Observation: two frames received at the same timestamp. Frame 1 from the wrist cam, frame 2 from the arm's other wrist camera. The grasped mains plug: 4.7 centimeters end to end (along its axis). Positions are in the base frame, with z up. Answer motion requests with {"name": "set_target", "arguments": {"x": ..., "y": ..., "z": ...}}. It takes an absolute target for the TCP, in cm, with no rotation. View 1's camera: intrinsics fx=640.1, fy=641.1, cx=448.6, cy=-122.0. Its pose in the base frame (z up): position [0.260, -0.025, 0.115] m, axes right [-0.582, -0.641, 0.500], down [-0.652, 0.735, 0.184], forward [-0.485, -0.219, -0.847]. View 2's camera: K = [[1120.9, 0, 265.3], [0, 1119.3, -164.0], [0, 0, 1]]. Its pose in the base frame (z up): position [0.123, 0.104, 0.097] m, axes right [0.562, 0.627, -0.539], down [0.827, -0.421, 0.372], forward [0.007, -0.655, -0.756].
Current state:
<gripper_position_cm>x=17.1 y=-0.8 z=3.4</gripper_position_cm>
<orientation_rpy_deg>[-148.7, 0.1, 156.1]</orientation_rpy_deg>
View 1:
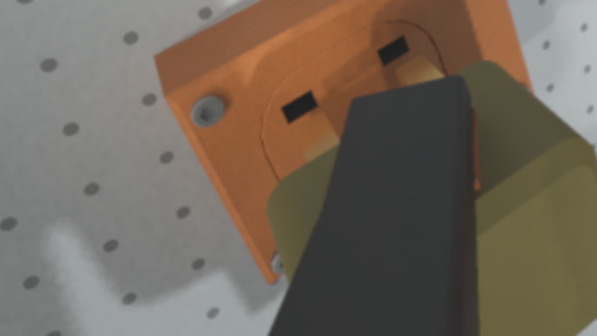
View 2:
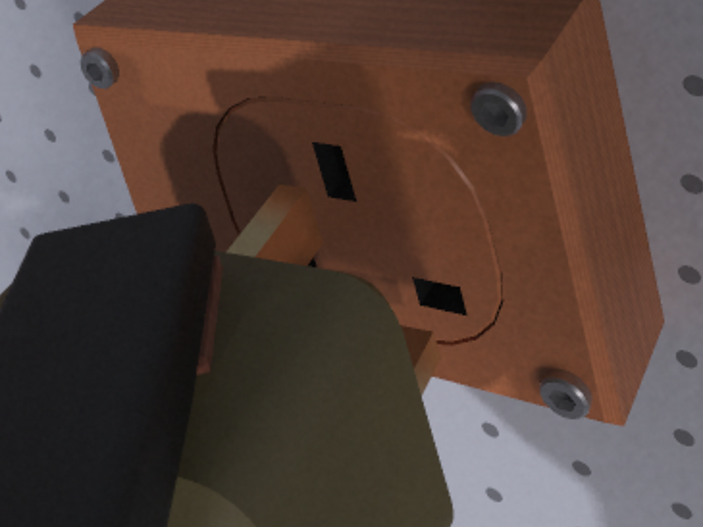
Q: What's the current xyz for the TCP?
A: x=17.1 y=-0.8 z=3.4

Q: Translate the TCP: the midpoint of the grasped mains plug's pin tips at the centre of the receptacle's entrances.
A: {"name": "set_target", "arguments": {"x": 17.1, "y": -0.8, "z": 2.6}}
